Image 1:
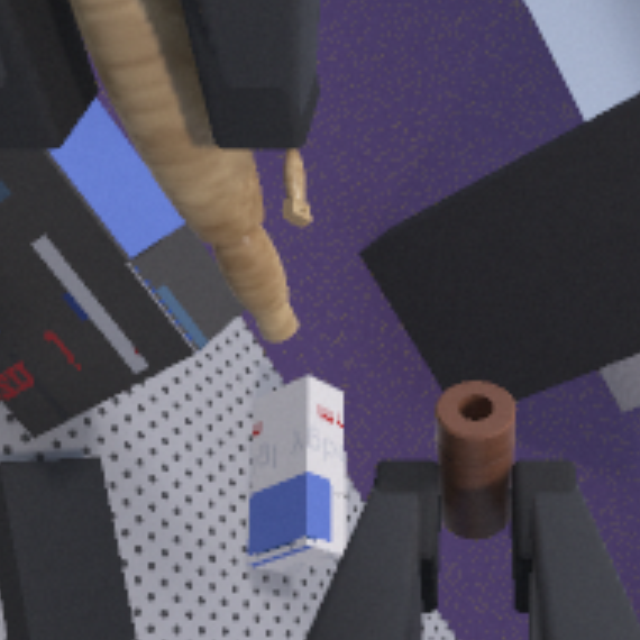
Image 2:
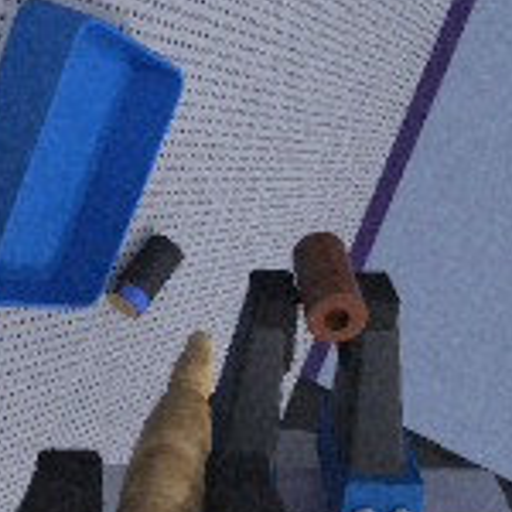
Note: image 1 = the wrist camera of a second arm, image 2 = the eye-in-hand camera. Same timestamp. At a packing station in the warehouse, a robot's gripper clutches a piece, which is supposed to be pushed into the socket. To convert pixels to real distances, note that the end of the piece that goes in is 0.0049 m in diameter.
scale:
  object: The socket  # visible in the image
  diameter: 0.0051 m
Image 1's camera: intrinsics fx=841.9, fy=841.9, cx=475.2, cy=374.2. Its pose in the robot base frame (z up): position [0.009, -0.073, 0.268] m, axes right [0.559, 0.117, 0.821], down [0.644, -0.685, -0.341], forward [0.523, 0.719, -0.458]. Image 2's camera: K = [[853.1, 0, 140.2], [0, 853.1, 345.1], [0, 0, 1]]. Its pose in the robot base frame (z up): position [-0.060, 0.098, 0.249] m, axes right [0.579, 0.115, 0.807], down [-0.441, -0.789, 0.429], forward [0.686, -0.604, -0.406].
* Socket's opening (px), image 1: (475, 407)
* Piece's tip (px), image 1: (280, 330)
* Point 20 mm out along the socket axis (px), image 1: (475, 295)
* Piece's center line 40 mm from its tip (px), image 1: (146, 39)
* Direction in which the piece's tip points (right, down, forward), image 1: [0.18, 0.70, 0.69]
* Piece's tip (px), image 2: (200, 341)
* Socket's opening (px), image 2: (336, 320)
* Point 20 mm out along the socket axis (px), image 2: (354, 388)
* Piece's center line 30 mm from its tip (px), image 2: (170, 462)
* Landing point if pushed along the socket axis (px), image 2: (198, 304)
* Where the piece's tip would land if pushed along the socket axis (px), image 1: (293, 391)
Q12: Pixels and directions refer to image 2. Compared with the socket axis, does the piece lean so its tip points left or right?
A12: Right
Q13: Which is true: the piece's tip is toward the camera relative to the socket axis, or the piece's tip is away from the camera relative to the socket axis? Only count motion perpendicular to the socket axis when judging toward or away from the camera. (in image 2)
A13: Toward
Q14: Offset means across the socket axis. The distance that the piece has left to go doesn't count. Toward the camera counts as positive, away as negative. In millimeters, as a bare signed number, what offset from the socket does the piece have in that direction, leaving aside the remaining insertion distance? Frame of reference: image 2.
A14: 9
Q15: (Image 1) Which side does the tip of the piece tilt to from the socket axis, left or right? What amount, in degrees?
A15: Right, 10 deg
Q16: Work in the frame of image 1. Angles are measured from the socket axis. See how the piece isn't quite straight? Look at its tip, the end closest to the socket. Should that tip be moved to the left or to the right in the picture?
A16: Left
